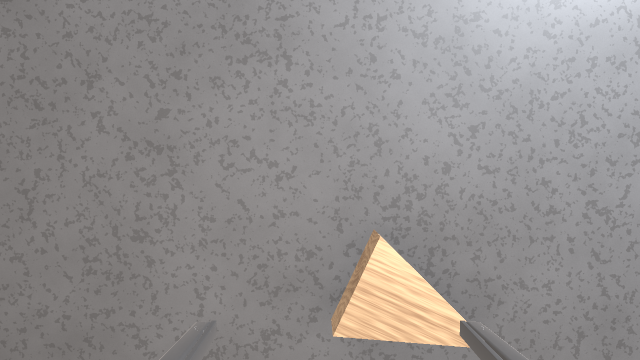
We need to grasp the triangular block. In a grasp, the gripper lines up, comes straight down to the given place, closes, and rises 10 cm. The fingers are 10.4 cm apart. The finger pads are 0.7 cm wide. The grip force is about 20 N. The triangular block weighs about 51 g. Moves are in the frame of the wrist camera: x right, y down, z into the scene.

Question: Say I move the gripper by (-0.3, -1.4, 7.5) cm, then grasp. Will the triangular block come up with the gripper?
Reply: No.

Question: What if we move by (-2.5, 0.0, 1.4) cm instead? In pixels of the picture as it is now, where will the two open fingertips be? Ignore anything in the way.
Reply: (175, 312) and (393, 312)

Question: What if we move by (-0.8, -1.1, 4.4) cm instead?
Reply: (229, 270) and (409, 271)
